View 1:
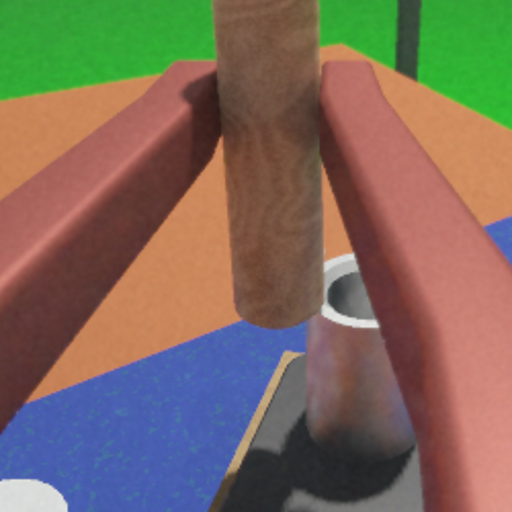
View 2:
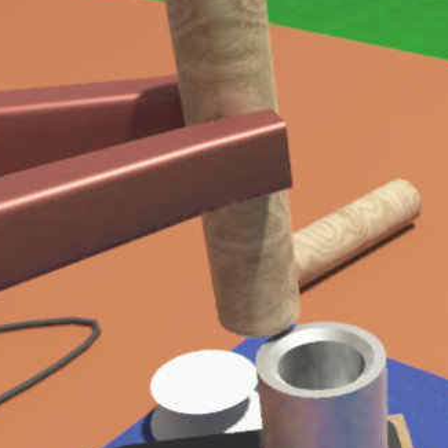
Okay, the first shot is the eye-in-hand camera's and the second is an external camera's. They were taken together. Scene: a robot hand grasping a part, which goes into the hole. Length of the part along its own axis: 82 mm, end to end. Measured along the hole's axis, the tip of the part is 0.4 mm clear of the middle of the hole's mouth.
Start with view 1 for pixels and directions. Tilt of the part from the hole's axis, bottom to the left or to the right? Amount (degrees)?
1° right
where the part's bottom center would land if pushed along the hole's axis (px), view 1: (280, 308)
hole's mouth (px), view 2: (320, 357)
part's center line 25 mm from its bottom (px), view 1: (275, 202)
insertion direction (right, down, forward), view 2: [0.02, 0.82, 0.57]
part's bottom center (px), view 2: (260, 320)
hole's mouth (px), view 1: (370, 287)
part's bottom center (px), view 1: (280, 306)
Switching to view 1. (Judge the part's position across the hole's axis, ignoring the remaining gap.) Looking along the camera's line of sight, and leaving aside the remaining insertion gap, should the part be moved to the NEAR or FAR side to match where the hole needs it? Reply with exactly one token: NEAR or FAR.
FAR
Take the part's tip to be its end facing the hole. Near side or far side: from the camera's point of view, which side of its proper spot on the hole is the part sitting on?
Near side
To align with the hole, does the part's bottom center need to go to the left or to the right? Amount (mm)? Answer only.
19.1 mm right
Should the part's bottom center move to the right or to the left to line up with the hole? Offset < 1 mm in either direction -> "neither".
right
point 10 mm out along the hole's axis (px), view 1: (371, 247)
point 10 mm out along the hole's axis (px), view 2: (318, 318)
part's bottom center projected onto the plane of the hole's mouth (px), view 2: (260, 321)
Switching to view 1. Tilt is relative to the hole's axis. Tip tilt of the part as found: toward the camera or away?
As found, the tip is tilted 2° away from the camera.
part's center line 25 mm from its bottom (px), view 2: (246, 221)
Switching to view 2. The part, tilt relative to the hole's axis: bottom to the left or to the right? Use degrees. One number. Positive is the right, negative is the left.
2
